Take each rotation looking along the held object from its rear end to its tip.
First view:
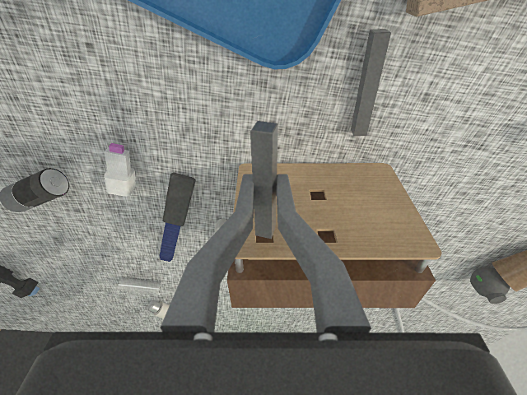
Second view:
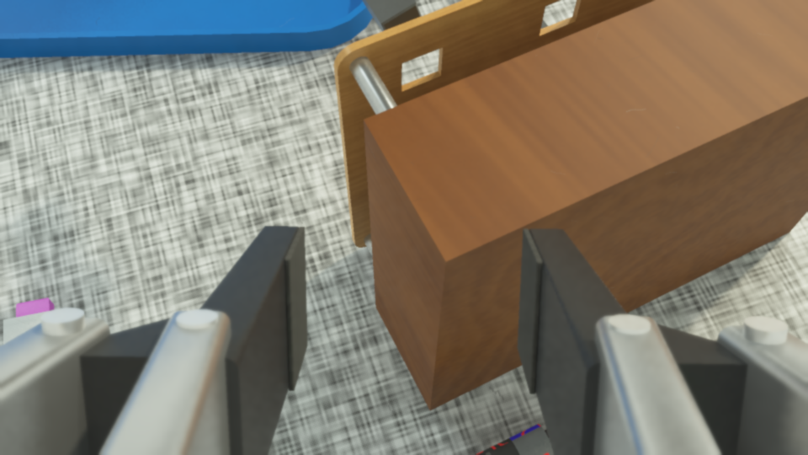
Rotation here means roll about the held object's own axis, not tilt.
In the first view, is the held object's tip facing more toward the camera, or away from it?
Away

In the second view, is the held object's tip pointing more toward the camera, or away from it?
Toward

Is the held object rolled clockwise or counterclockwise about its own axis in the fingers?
Clockwise
